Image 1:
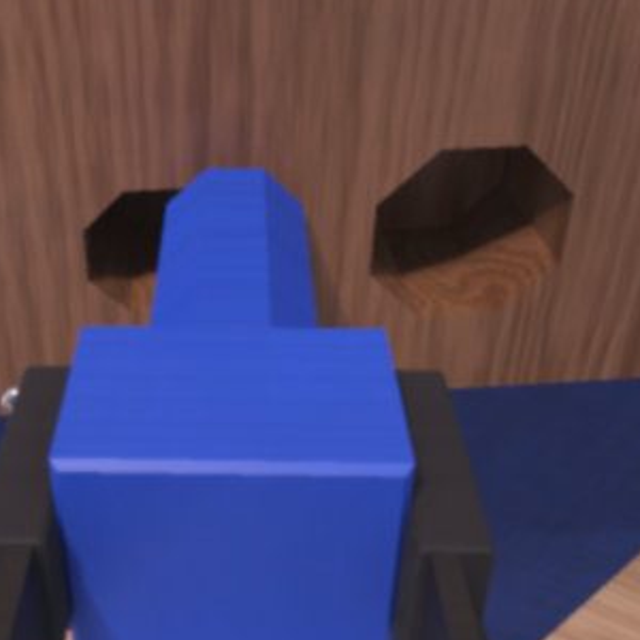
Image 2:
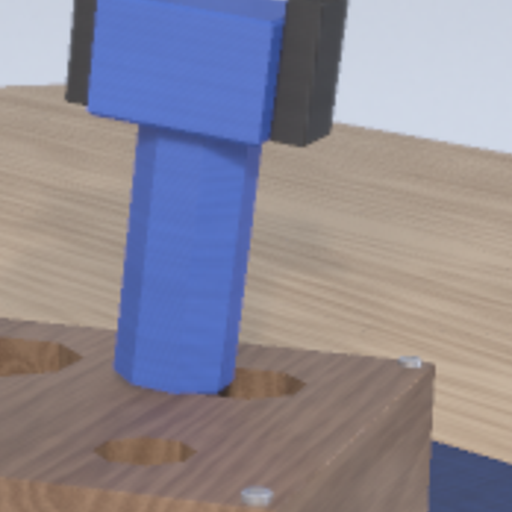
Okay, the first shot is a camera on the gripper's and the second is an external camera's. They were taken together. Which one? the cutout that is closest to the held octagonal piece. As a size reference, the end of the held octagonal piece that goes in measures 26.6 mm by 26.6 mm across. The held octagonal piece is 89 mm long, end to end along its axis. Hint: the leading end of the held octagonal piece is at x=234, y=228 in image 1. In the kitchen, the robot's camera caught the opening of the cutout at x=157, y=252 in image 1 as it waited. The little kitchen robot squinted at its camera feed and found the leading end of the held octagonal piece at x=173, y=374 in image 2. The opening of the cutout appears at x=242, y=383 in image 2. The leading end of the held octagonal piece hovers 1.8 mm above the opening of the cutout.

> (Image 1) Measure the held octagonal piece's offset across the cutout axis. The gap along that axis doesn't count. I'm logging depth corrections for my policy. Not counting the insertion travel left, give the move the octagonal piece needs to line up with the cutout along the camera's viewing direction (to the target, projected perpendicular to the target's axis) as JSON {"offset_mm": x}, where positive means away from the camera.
{"offset_mm": 4.3}
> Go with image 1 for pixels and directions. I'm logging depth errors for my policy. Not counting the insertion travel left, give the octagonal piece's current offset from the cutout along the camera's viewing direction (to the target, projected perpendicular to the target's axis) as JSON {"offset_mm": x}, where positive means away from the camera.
{"offset_mm": -4.3}
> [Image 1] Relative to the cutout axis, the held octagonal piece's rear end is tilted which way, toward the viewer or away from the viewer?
Toward
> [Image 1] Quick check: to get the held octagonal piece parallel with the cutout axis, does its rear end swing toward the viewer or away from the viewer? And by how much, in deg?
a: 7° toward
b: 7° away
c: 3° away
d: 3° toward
c
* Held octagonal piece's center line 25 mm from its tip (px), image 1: x=233, y=297
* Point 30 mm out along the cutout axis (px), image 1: x=163, y=343
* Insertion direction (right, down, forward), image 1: [-0.07, -0.54, 0.84]
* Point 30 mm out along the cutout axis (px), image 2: x=246, y=260
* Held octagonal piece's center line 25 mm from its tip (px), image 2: x=184, y=274
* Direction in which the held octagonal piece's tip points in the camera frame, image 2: [-0.14, 0.93, 0.33]
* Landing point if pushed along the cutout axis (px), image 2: x=173, y=381
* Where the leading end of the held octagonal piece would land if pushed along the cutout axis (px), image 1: x=233, y=224
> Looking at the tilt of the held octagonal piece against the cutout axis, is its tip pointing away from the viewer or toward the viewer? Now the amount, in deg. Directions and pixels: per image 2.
Away, 4°
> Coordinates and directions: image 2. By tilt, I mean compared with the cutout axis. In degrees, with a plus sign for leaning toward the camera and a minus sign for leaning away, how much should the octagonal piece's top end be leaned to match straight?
-4°
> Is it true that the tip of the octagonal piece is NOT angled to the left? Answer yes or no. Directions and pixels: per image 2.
no
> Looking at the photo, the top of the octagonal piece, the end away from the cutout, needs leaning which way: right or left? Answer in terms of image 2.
left
